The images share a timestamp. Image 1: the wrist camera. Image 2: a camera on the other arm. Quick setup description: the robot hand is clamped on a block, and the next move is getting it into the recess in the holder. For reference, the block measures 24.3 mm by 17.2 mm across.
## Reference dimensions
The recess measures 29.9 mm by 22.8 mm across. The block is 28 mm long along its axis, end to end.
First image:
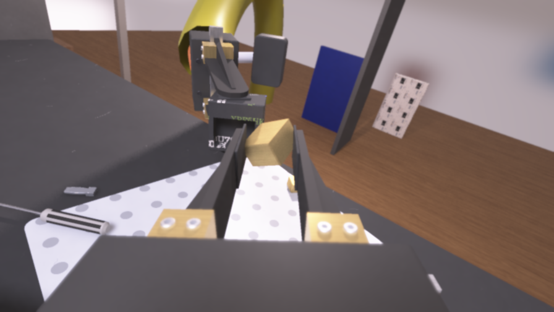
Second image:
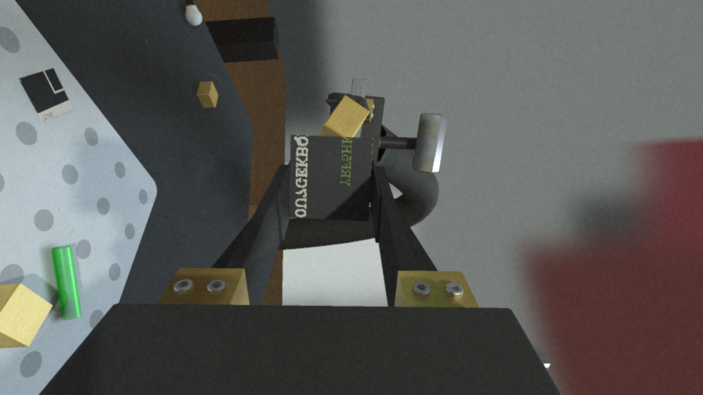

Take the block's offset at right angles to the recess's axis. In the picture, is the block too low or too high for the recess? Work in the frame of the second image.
It's too high in the picture.
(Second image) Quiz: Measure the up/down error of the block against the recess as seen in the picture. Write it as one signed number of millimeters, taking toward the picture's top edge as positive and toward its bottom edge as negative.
+32 mm
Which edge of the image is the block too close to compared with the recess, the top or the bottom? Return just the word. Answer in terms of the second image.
top
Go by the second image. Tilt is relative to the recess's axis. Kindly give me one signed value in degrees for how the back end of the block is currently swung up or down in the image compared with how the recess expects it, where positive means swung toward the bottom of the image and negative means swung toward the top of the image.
+25°
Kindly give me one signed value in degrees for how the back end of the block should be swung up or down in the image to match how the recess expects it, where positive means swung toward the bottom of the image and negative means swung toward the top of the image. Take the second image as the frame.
-25°
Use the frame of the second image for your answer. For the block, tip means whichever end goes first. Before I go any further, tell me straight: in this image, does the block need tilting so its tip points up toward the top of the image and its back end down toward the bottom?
No
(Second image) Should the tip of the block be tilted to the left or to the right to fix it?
The tip should be tilted to the left.
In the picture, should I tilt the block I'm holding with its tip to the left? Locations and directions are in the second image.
Yes
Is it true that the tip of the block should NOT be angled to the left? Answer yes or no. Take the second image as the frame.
no
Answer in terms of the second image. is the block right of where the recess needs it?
yes
